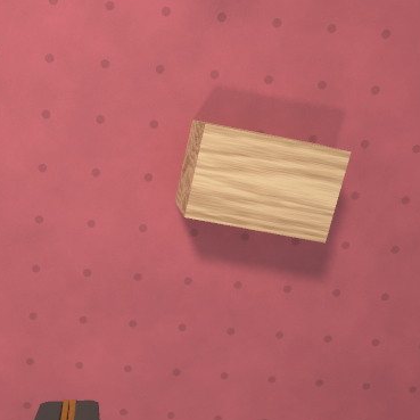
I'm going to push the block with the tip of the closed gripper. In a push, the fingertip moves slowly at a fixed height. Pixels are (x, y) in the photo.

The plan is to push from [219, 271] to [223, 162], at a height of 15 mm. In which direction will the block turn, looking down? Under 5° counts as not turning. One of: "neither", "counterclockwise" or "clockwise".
clockwise

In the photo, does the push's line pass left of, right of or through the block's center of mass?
Left of it

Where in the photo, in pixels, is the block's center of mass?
[255, 178]

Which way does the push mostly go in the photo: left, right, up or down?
up
